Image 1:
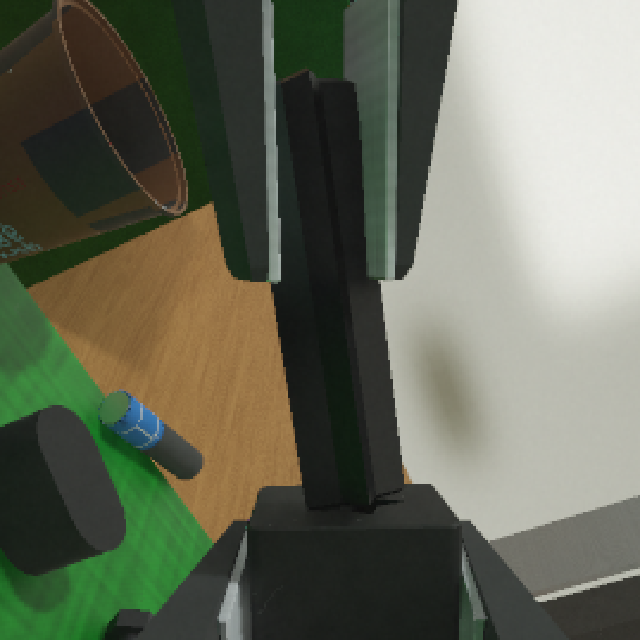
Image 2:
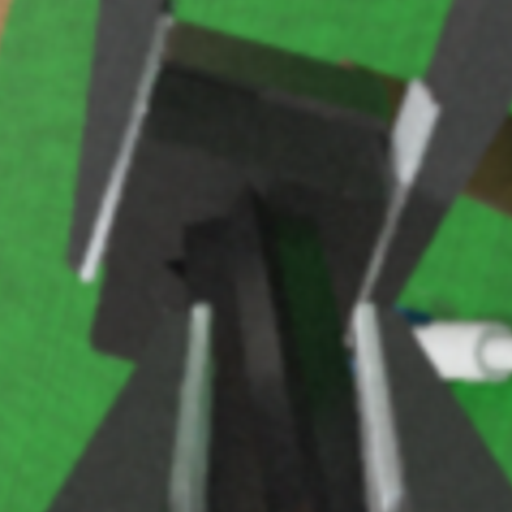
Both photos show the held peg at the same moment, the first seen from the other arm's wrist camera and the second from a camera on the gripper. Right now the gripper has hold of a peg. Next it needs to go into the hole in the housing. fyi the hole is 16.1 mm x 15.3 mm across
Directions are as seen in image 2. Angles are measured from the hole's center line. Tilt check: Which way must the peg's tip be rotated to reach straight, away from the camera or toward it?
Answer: The tip must be rotated 2° away from the camera.
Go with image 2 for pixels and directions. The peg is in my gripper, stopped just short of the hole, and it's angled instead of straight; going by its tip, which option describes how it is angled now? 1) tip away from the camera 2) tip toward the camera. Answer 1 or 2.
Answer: 2
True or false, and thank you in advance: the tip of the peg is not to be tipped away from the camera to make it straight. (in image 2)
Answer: False
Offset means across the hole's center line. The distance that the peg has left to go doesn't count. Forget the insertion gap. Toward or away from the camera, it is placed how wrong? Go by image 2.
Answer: Too much toward the camera
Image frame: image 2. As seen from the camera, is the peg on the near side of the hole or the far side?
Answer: near
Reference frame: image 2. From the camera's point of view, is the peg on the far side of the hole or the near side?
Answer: The near side
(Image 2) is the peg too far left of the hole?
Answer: no
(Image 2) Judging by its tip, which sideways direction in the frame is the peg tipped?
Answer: Left
